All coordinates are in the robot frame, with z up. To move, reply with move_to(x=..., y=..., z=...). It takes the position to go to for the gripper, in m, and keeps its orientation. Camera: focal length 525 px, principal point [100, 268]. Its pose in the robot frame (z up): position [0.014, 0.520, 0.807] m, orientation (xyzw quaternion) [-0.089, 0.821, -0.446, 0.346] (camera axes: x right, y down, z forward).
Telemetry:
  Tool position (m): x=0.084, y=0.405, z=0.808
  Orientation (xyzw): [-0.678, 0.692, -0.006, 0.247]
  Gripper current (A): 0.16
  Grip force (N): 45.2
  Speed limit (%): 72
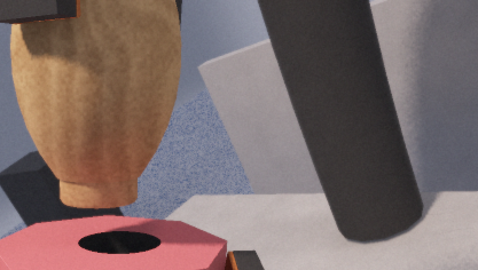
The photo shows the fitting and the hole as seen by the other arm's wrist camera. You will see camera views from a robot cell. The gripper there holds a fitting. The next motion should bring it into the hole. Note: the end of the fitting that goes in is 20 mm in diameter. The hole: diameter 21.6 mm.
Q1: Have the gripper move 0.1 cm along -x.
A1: move_to(x=0.083, y=0.405, z=0.808)
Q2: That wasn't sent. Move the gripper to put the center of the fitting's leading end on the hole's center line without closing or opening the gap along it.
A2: move_to(x=0.078, y=0.405, z=0.806)
